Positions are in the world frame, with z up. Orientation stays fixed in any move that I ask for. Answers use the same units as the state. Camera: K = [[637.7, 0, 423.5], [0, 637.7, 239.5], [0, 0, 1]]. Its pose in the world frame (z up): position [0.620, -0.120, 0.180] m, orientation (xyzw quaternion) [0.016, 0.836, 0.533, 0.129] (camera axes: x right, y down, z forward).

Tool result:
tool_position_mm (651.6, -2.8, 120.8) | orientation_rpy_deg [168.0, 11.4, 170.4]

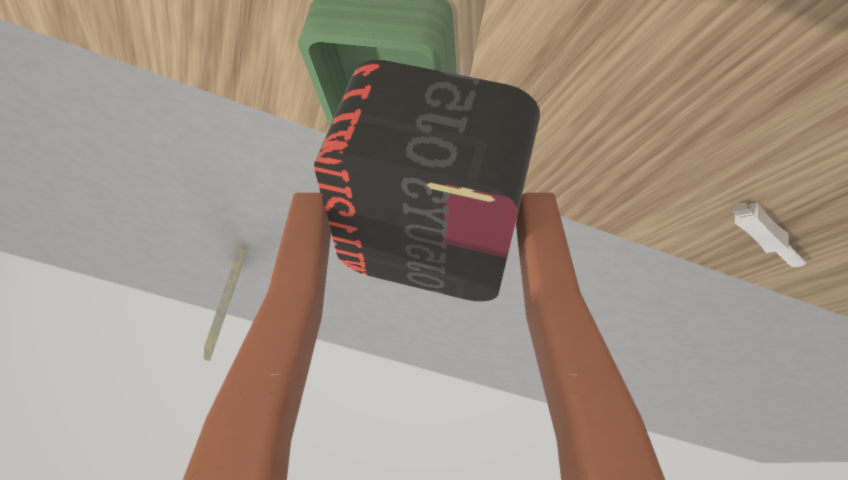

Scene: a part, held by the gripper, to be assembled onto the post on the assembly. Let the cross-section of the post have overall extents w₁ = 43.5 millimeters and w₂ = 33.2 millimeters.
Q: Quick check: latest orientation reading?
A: [168.0, 11.4, 170.4]

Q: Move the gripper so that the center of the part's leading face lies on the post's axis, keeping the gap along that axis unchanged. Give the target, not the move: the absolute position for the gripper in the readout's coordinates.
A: (672.2, 4.1, 120.8)
